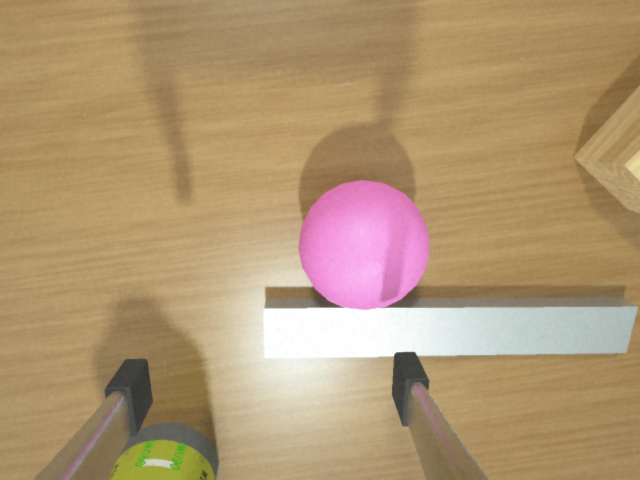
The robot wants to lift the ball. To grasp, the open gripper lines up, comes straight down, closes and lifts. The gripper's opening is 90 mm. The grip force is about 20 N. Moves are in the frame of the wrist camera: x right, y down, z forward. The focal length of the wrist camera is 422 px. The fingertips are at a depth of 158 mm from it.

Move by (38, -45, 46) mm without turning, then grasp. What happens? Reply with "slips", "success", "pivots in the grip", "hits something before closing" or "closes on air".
success

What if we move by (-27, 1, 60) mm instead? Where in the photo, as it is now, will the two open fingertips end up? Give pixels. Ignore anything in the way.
(145, 344) and (321, 339)

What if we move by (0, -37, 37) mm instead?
(183, 271) and (379, 268)

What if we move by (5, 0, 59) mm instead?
(207, 341) and (382, 337)

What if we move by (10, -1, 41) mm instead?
(207, 349) and (398, 344)
